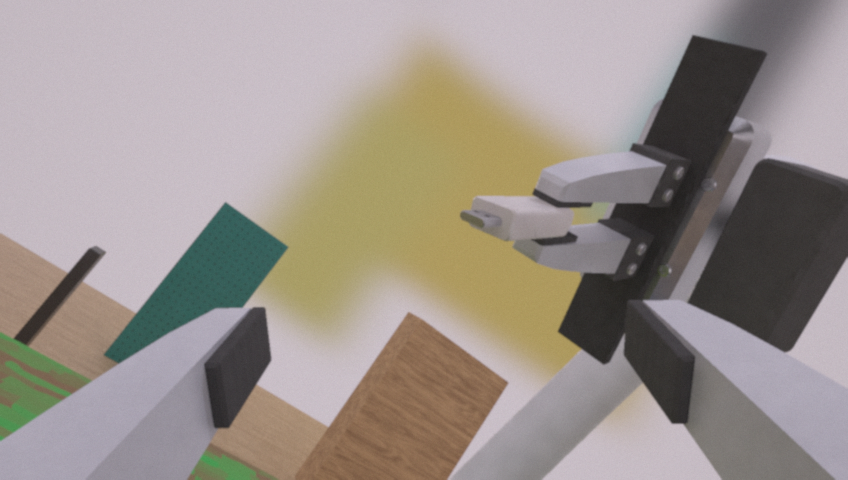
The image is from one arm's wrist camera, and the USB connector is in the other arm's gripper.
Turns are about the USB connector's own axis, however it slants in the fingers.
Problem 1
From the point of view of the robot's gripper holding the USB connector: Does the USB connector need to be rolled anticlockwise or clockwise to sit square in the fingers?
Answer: anticlockwise

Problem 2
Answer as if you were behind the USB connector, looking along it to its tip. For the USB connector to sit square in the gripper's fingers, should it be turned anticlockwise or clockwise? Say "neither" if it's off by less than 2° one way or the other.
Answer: anticlockwise

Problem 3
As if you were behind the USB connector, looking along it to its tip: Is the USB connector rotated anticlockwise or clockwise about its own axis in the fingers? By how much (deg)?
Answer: 8° clockwise
